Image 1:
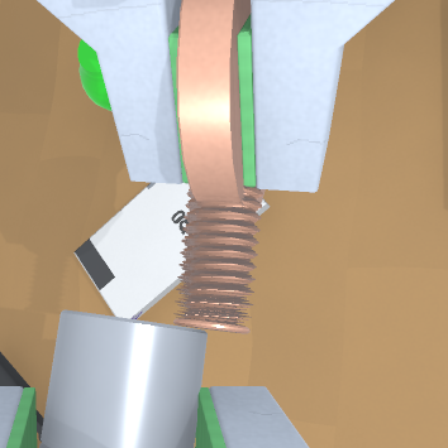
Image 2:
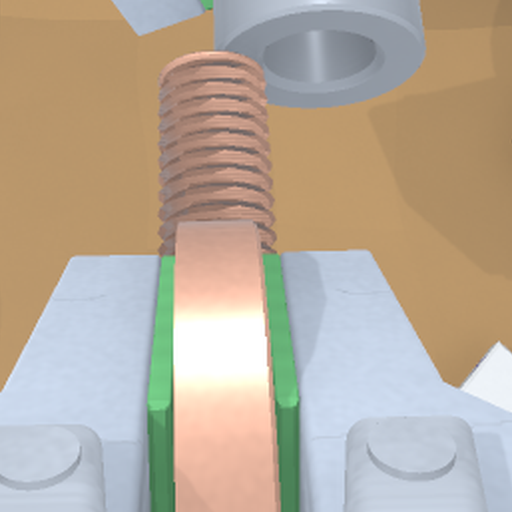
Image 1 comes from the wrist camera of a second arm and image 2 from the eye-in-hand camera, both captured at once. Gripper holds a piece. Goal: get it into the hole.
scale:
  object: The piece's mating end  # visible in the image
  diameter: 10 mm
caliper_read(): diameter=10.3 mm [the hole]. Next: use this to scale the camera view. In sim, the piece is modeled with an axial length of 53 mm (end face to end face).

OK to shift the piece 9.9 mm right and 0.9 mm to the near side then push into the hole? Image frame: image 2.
Yes. It's already straight, so go ahead.
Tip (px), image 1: (211, 329)
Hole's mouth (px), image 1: (134, 320)
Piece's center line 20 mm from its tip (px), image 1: (226, 176)
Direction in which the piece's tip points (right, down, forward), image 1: [-0.13, 0.98, -0.18]
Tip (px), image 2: (211, 74)
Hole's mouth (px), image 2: (320, 63)
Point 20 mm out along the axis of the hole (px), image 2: (337, 282)
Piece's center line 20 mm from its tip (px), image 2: (219, 293)
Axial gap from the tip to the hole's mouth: 0.2 mm
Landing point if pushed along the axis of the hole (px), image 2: (211, 72)
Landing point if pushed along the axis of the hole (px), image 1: (210, 331)
